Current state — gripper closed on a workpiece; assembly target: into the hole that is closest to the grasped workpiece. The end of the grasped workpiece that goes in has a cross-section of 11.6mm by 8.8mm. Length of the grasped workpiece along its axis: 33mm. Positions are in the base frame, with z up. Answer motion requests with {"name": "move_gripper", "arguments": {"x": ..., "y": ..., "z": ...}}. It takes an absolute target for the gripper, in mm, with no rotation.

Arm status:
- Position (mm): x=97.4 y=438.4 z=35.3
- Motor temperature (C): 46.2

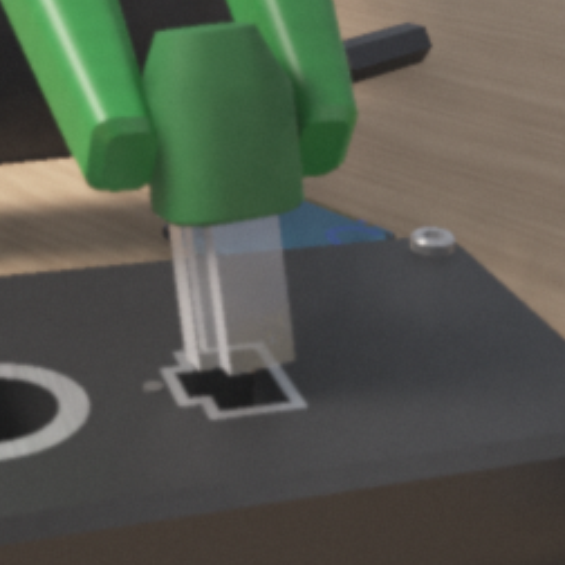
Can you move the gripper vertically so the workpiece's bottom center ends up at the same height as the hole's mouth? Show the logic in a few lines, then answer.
Now at x=97.4 y=438.4 z=35.3
Move by x=0.0 y=0.0 z=-2.5
x: 97.4 + 0.0 = 97.4
y: 438.4 + 0.0 = 438.4
z: 35.3 - 2.5 = 32.8
=> {"name": "move_gripper", "arguments": {"x": 97.4, "y": 438.4, "z": 32.8}}
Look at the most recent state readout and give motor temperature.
46.2 C
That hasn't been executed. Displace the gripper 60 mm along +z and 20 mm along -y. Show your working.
Now at x=97.4 y=438.4 z=35.3
Move by x=0.0 y=-20.0 z=60.0
x: 97.4 + 0.0 = 97.4
y: 438.4 - 20.0 = 418.4
z: 35.3 + 60.0 = 95.3
=> {"name": "move_gripper", "arguments": {"x": 97.4, "y": 418.4, "z": 95.3}}
